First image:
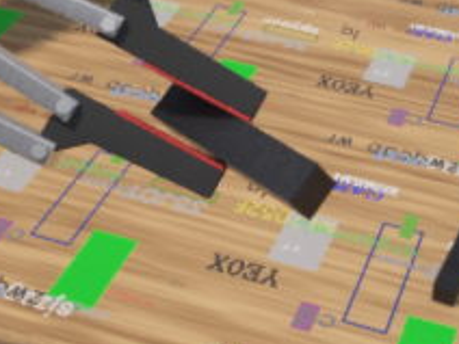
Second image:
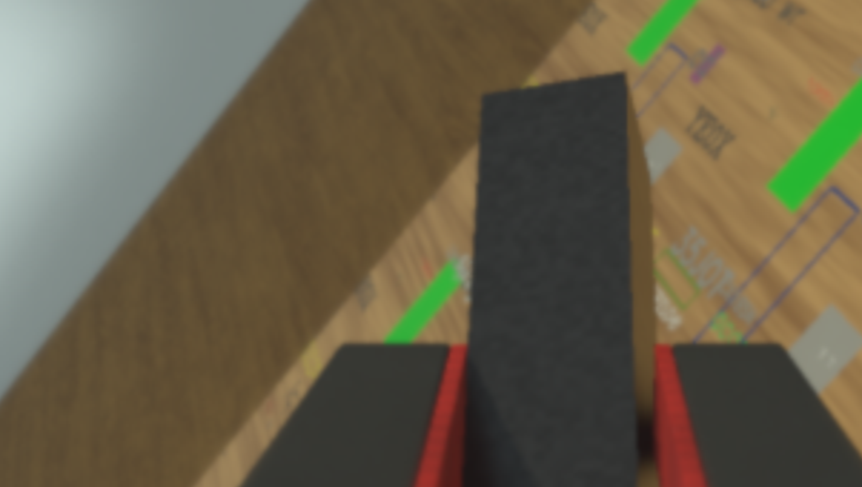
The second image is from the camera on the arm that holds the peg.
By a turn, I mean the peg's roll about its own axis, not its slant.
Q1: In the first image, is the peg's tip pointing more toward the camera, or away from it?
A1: toward
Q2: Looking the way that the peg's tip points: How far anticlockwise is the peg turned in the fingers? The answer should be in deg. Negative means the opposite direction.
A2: +12
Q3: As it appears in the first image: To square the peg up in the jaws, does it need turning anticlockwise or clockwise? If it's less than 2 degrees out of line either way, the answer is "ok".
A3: anticlockwise
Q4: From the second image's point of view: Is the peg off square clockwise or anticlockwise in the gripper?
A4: anticlockwise
